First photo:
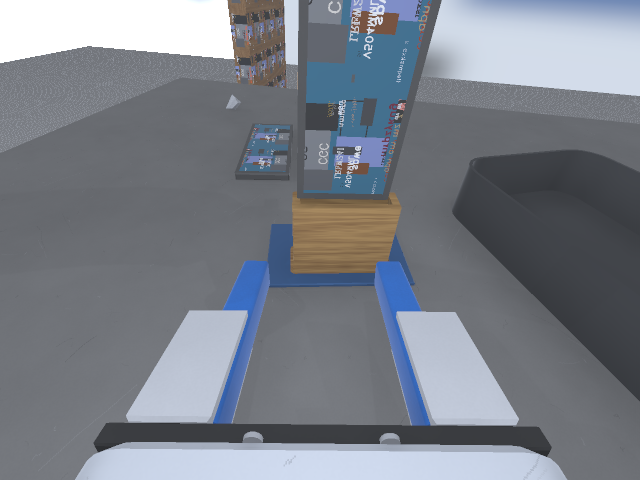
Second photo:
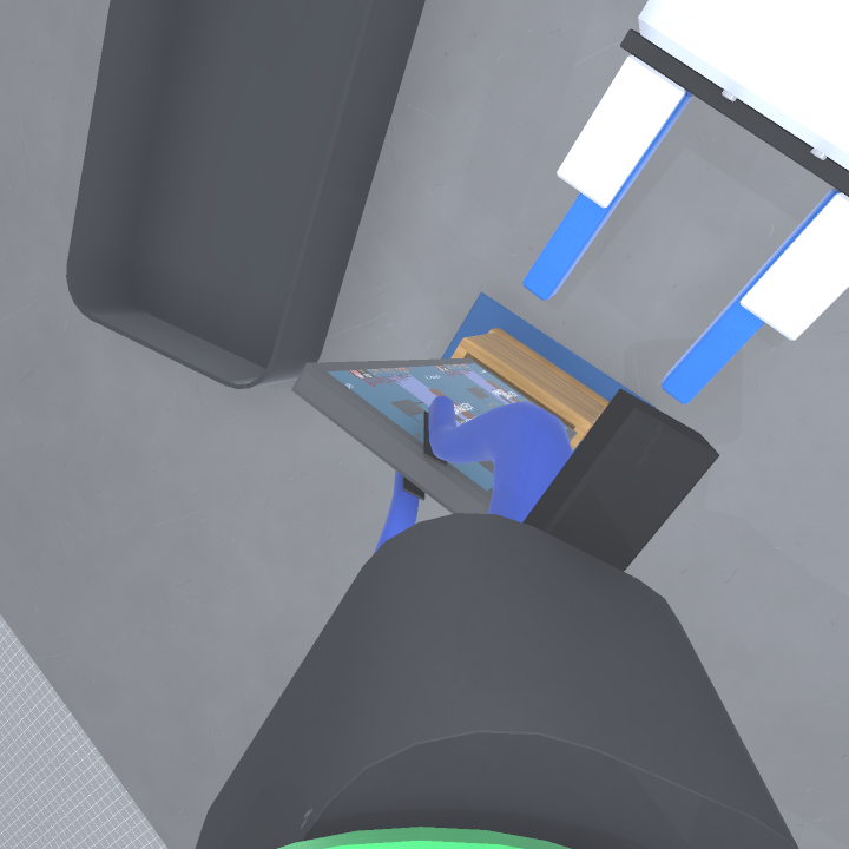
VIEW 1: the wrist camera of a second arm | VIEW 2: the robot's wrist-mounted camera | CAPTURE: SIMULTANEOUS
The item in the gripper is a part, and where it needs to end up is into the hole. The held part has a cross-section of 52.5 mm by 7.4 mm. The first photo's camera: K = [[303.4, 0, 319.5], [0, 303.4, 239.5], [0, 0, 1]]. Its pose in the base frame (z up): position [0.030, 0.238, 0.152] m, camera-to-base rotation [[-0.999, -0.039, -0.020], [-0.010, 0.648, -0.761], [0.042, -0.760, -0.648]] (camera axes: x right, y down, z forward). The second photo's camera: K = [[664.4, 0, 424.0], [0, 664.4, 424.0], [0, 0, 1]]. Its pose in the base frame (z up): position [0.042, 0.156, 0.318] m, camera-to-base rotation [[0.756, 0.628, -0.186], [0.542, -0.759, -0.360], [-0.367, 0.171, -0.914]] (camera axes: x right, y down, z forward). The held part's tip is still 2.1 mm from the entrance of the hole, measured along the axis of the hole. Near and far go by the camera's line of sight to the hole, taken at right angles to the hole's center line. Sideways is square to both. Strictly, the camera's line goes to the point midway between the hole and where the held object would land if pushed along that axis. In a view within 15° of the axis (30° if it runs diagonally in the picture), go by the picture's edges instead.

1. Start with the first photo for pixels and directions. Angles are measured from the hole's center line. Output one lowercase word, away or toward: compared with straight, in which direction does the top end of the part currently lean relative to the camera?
toward
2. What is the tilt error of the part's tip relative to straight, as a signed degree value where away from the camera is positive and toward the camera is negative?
+4.2°
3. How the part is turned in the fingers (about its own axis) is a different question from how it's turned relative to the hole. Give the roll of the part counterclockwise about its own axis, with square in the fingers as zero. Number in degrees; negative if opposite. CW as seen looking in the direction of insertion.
0.0
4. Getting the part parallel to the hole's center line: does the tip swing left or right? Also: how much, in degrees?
Right, 1.6 degrees
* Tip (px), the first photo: (341, 196)
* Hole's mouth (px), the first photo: (345, 199)
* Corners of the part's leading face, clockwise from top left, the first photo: (299, 193), (382, 195), (384, 199), (299, 198)
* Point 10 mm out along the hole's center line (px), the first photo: (347, 185)
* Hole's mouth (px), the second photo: (514, 397)
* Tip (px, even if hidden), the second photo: (518, 401)
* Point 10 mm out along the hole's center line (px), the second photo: (508, 400)
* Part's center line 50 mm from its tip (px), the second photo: (487, 412)
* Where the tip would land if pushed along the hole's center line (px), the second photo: (519, 401)
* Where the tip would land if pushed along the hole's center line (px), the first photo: (341, 199)
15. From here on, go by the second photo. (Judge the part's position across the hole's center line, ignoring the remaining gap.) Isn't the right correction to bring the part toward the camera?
No
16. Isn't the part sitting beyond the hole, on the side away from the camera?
No
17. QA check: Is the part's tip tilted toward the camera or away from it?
The tip is tilted 3.6° away from the camera.
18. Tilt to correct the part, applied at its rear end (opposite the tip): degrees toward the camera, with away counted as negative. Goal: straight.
-3.6°
